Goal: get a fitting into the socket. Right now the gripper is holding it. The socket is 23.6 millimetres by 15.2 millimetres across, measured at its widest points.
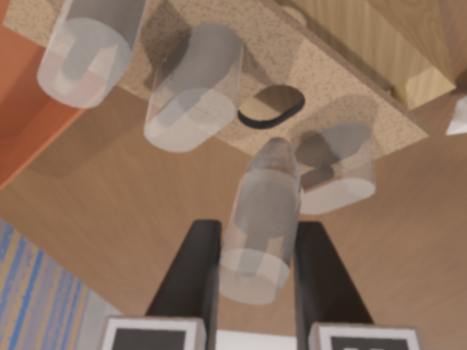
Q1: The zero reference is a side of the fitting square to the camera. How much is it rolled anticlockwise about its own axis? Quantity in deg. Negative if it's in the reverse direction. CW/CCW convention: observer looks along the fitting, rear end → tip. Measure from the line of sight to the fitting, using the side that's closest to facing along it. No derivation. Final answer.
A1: -4
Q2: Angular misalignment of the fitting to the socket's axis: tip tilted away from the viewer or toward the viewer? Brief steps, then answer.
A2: If it were straight, the fitting would be seen about 56° from end-on
It's seen about 48° from end-on
Its rear end leans 56 - 48 = 8° toward the viewer, so its tip points away from the viewer
Answer: Away
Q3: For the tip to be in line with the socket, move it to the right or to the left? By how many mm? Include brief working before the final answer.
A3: Tip at [277, 150], socket at [270, 108]
Gap along the axis ≈ 17.4 mm
Pushed straight in, it lands at [279, 102]
Its miss has a component of 8.7 px to the right
Scale that way ≈ 3.3 px/mm
Offset = 8.7 / 3.3 = 2.6 mm
Answer: 2.6 mm left
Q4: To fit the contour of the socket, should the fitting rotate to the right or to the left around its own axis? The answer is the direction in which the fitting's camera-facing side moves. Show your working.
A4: Across its tip, its midline runs from [265, 147] to [288, 153]
Matched to the socket, that would run from [268, 143] to [285, 156]
So it's rolled about 33° to the left
Answer: Right
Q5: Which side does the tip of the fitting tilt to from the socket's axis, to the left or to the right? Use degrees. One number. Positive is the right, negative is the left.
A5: 7
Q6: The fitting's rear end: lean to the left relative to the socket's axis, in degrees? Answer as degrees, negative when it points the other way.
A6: 7
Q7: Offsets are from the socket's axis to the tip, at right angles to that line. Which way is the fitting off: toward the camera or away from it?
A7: Toward the camera, 3.1 mm.
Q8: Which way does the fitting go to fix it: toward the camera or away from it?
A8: Away from the camera, 3.1 mm.
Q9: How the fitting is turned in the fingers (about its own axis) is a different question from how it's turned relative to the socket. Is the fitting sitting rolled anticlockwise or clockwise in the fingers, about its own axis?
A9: Clockwise
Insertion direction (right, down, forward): [0.10, -0.89, 0.44]
